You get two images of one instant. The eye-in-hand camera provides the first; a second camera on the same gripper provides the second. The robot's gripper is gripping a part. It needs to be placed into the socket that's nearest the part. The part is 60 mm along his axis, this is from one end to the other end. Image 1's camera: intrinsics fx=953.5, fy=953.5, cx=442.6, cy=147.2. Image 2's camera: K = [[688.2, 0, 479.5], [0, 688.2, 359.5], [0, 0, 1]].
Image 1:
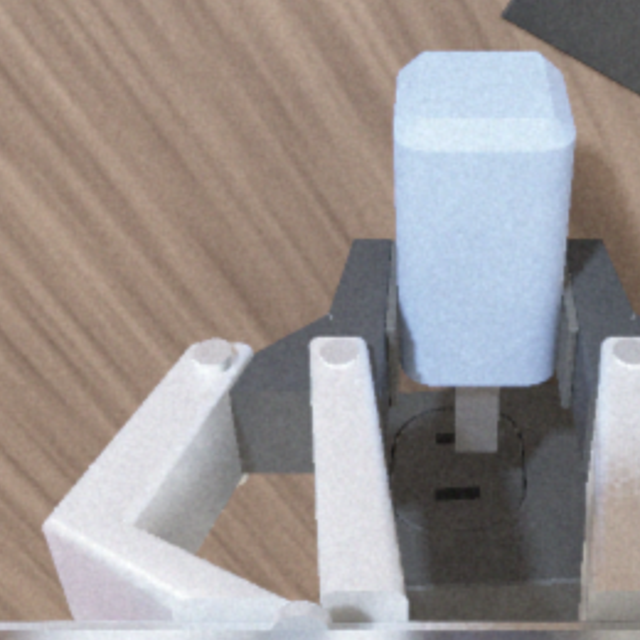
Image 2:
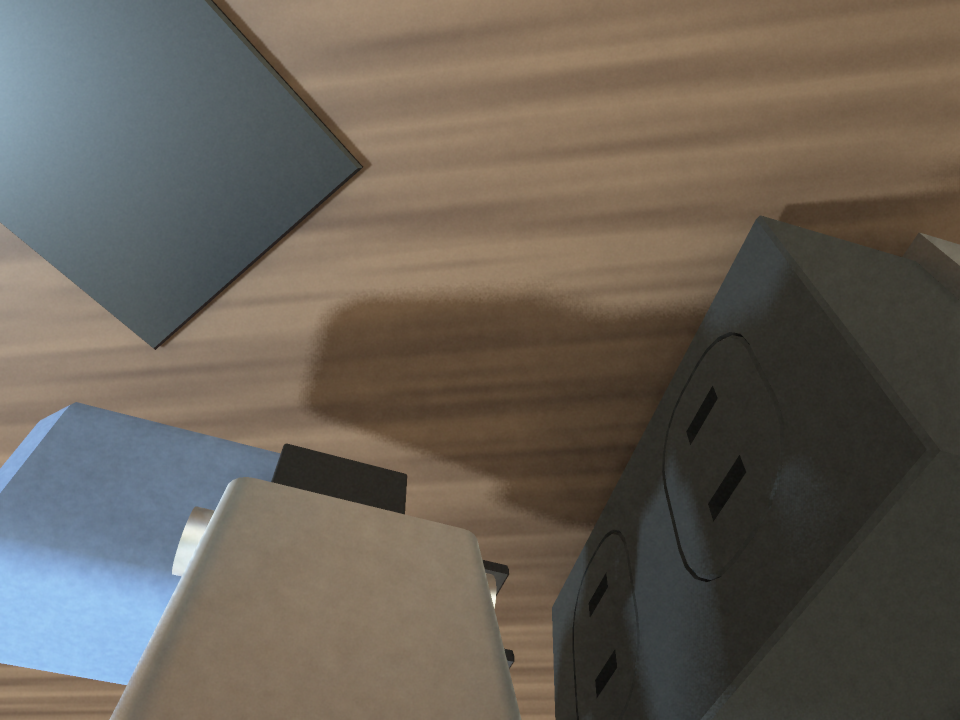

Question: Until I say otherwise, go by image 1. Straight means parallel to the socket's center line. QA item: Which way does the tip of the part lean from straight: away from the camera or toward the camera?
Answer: The tip leans 5° away from the camera.

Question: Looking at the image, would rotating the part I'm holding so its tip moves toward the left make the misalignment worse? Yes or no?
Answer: Yes

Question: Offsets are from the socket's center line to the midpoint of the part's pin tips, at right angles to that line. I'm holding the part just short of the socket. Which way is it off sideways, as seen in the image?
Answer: Right.

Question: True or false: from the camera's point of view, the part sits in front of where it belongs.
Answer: True
